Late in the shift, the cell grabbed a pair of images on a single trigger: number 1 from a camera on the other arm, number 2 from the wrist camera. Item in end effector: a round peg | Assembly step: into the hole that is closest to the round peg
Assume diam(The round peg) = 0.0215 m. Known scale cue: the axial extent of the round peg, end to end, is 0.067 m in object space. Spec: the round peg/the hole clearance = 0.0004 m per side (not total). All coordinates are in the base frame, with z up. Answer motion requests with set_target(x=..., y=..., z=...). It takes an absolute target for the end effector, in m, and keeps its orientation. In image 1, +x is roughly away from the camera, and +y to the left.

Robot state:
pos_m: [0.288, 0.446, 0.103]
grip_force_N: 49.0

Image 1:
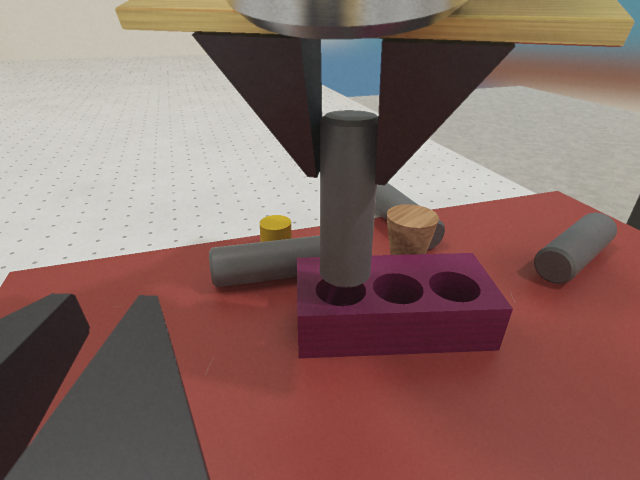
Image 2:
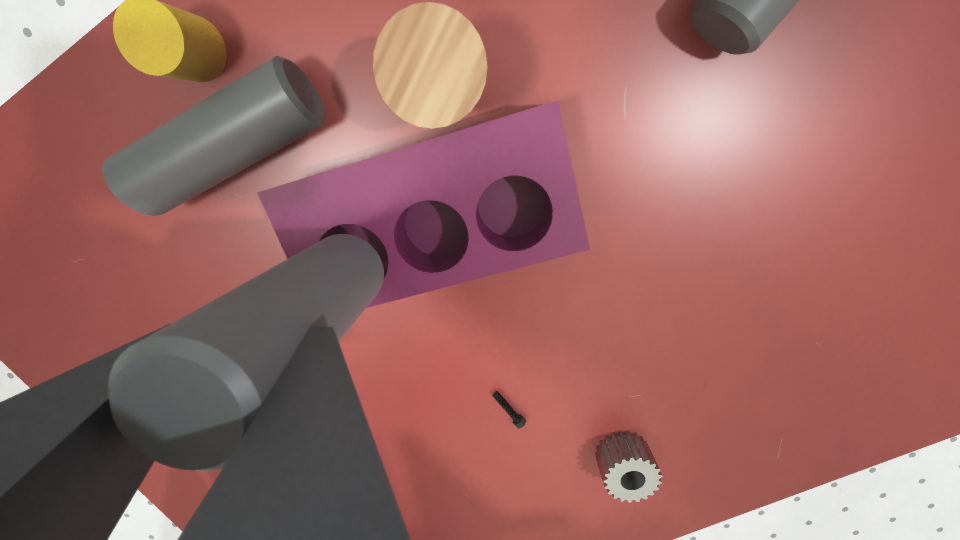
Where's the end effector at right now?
[0.288, 0.446, 0.103]
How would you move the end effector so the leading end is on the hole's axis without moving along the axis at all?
set_target(x=0.289, y=0.447, z=0.103)
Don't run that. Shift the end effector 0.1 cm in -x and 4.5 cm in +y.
set_target(x=0.287, y=0.491, z=0.103)
